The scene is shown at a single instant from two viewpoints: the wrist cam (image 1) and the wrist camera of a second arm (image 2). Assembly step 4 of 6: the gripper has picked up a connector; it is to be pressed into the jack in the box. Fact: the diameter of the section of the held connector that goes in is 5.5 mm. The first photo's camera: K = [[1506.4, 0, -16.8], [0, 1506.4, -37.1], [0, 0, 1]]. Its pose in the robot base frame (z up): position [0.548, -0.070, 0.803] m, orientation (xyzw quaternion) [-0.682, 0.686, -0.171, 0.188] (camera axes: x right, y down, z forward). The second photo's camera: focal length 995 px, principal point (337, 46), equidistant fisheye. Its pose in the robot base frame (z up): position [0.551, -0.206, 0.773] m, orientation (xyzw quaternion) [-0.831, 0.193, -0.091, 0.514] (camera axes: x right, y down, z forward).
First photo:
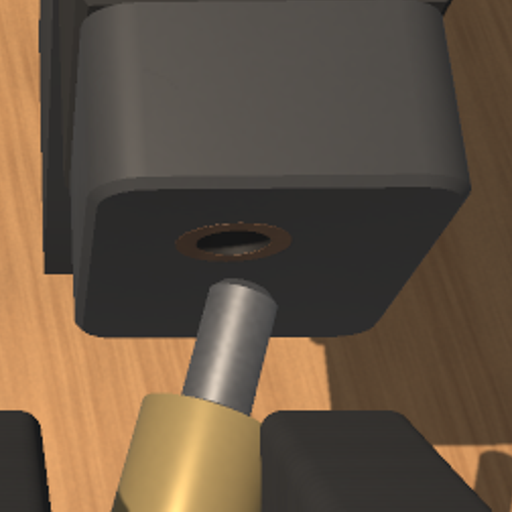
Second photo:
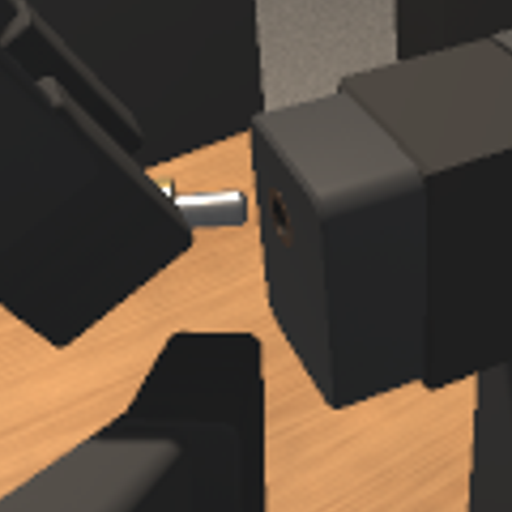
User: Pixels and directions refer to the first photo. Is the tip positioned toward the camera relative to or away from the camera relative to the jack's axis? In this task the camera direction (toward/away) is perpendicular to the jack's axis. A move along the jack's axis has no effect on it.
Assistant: toward
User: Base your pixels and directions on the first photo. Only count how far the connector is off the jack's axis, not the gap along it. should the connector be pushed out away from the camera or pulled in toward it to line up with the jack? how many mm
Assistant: pushed out away from the camera, 3.9 mm
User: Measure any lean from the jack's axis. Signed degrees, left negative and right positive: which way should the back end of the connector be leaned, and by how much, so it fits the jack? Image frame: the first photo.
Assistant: +19°
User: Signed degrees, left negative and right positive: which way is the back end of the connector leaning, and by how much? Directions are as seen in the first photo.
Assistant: -19°
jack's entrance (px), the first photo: (233, 242)
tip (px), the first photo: (245, 288)
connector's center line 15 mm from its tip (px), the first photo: (198, 472)
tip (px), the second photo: (246, 206)
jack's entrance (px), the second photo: (280, 217)
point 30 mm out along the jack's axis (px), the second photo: (93, 271)
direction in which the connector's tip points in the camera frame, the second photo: [0.99, -0.09, 0.07]
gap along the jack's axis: 5.2 mm
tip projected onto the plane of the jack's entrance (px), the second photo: (278, 197)
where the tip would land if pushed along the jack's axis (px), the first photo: (240, 226)
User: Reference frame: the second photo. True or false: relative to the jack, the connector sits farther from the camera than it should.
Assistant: False
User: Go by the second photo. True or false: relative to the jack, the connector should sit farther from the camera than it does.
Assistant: True
